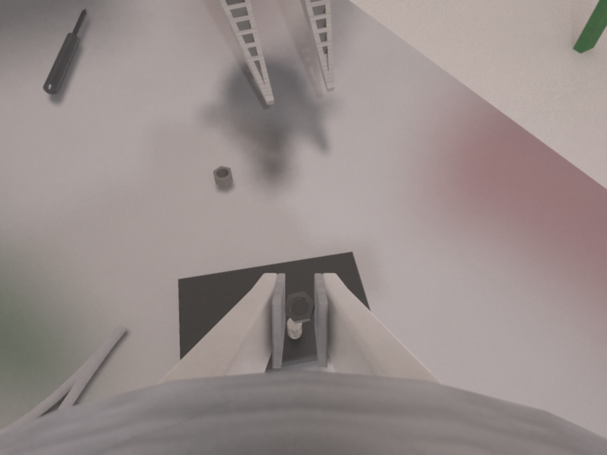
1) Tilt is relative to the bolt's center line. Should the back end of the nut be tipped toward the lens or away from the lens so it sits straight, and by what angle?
Away from the lens, 15°

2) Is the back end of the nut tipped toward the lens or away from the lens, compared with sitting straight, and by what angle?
Toward the lens, 15°

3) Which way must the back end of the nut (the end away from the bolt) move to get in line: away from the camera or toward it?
Away from the camera

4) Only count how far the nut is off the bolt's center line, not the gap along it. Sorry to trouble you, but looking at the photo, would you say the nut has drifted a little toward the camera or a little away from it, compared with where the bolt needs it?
toward

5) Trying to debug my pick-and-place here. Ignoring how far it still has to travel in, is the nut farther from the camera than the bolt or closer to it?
Closer

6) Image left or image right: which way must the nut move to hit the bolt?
Image left
